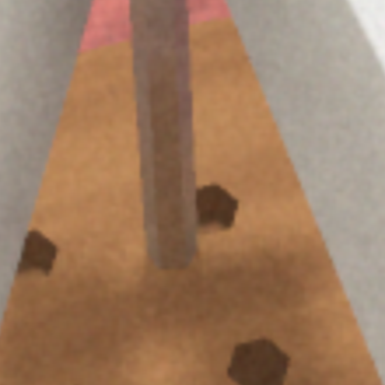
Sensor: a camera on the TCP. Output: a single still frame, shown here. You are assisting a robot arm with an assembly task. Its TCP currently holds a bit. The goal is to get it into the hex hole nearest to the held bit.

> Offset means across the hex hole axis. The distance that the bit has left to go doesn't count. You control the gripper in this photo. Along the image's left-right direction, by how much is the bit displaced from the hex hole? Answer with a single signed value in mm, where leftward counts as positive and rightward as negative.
+3.2 mm
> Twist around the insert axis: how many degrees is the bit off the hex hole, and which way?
12°, clockwise
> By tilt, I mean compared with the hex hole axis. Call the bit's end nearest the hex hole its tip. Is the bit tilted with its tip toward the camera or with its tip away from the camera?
It's tilted 3° with its tip toward the camera.
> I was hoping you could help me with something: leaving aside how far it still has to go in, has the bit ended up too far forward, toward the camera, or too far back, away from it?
forward
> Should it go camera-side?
No.
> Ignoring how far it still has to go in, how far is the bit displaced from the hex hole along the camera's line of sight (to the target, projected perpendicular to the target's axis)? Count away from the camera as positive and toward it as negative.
-3.6 mm
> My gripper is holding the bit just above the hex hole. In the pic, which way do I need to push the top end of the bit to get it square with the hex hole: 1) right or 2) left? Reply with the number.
2
